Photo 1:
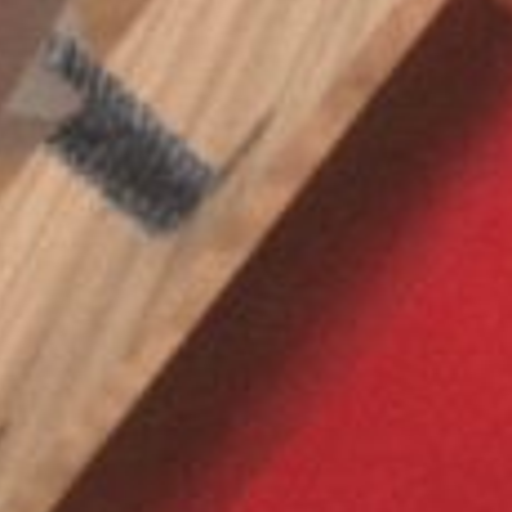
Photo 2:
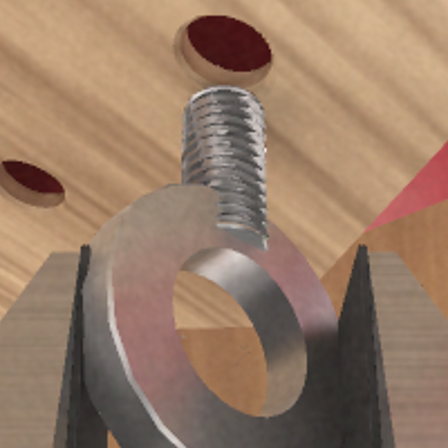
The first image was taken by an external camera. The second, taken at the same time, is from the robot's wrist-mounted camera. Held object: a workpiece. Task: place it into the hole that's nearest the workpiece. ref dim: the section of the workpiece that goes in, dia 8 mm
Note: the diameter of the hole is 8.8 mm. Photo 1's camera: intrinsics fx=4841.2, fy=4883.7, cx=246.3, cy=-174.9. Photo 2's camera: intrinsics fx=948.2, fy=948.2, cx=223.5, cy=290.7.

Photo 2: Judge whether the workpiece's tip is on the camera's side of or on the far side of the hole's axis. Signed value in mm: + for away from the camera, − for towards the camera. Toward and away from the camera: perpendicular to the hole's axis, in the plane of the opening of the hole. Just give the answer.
5.5

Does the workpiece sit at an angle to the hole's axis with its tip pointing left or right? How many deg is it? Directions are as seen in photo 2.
14° left

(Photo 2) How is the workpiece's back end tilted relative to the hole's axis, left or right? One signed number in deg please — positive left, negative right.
-14

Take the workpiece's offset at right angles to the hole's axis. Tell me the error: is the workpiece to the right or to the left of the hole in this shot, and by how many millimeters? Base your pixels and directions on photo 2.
To the right, 1.6 millimeters

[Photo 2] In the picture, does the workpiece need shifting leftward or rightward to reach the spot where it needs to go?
It needs shifting leftward.
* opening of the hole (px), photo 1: x=237, y=155
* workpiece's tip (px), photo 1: x=181, y=202
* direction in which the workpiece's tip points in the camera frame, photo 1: [0.71, 0.64, 0.30]
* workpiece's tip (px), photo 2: x=223, y=111
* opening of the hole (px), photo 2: x=224, y=57
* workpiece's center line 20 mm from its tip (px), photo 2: x=223, y=287
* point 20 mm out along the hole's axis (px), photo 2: x=163, y=228
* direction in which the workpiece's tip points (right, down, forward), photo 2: [0.00, -0.85, 0.53]
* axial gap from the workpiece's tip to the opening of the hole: 1.4 mm
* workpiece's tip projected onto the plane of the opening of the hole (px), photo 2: x=227, y=100
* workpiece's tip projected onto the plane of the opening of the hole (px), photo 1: x=195, y=214
